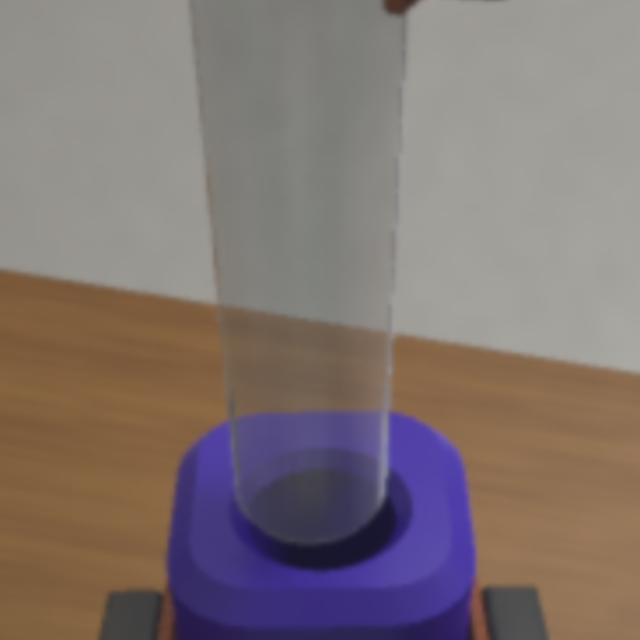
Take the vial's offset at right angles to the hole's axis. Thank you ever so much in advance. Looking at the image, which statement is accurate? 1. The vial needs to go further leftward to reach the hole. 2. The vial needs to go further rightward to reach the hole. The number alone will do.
2
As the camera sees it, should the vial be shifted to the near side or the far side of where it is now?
the far side
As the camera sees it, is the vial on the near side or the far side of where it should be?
the near side
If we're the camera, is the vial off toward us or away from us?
toward us
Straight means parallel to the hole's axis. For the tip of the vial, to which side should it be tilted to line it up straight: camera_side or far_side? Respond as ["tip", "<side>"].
["tip", "camera_side"]
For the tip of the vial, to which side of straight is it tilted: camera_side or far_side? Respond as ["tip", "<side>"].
["tip", "far_side"]
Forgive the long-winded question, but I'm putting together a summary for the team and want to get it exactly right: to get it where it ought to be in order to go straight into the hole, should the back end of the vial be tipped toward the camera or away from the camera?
Away
